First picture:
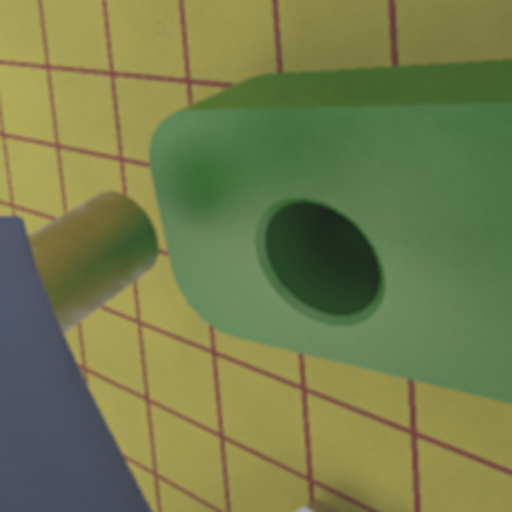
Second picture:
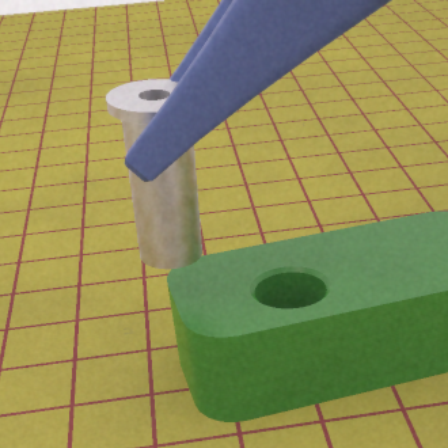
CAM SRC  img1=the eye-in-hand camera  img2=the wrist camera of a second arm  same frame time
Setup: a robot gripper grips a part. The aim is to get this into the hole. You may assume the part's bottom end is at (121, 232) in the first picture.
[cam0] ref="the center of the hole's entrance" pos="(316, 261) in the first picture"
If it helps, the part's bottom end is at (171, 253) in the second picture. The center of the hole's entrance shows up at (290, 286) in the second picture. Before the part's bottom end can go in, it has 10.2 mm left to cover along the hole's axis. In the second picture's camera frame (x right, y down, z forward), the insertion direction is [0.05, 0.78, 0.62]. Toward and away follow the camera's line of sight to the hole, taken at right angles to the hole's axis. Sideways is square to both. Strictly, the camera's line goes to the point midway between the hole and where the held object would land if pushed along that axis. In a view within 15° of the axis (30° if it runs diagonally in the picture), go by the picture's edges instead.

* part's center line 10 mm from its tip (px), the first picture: (77, 262)
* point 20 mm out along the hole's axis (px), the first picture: (233, 331)
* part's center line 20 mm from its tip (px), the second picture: (161, 159)
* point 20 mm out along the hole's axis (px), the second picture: (285, 199)
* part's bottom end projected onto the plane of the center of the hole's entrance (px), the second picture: (177, 296)
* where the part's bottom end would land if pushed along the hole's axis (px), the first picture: (163, 207)
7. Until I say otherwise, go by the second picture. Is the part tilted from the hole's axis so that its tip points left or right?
left
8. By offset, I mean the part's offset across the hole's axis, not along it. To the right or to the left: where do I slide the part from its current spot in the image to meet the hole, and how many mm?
To the right, 24.0 mm
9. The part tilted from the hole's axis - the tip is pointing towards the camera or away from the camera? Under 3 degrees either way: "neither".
neither
